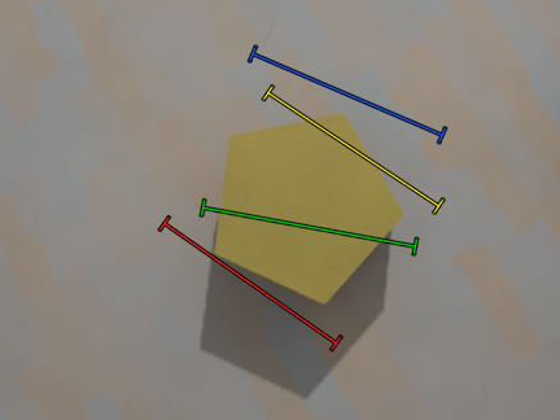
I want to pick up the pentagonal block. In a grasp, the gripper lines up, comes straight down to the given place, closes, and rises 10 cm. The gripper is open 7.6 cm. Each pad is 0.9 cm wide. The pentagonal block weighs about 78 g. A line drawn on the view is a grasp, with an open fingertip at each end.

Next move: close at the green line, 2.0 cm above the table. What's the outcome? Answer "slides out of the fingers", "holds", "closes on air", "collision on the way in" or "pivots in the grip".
holds
